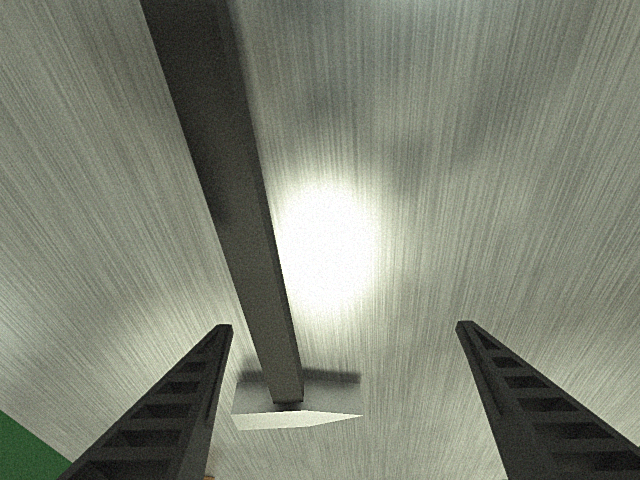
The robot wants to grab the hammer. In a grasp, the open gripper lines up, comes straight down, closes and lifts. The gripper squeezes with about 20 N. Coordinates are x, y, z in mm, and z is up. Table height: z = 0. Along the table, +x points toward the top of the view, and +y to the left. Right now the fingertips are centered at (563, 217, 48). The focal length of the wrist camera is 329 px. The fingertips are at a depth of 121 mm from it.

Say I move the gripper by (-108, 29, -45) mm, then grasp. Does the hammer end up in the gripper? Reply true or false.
true

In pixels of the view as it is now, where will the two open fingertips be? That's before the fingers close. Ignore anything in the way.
(228, 378) and (350, 376)

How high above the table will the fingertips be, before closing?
4 mm

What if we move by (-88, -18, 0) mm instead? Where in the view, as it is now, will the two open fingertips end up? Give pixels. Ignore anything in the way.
(294, 435) and (449, 432)

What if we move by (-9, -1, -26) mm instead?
(250, 294) and (432, 292)

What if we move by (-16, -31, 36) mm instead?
(319, 454) and (582, 450)

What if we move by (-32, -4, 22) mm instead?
(245, 433) and (466, 429)
